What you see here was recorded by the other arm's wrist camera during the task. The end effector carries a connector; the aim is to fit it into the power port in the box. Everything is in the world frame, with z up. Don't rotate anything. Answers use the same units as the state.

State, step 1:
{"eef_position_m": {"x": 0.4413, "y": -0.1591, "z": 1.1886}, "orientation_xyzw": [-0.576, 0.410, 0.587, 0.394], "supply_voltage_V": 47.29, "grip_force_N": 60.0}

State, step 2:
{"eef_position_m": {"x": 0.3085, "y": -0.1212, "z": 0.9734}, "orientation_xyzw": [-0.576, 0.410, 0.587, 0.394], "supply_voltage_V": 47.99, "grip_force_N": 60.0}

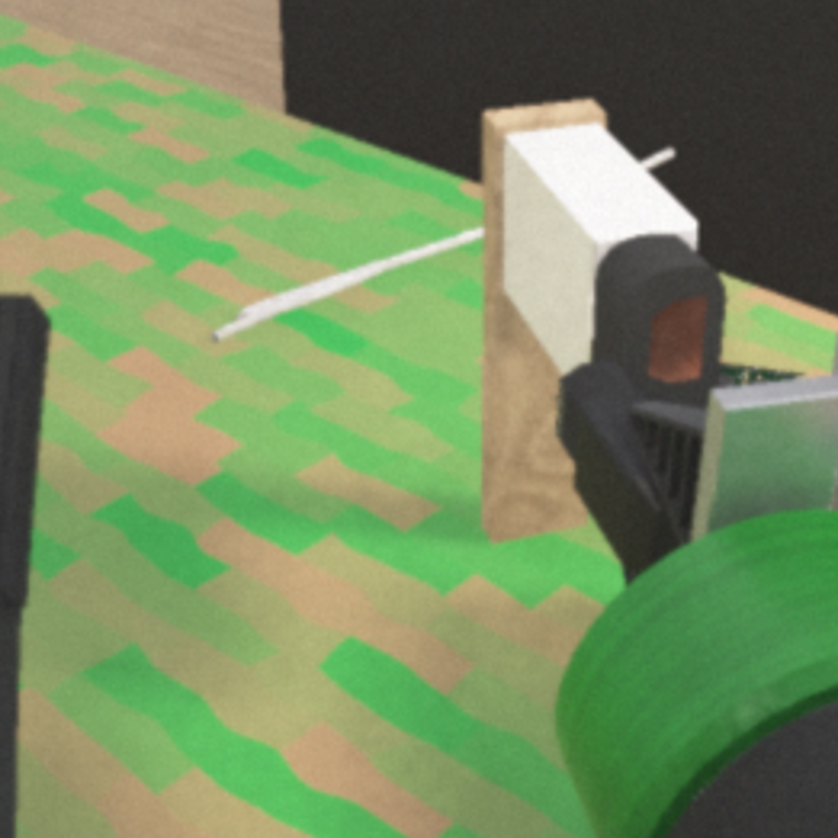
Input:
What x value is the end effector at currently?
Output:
0.3085
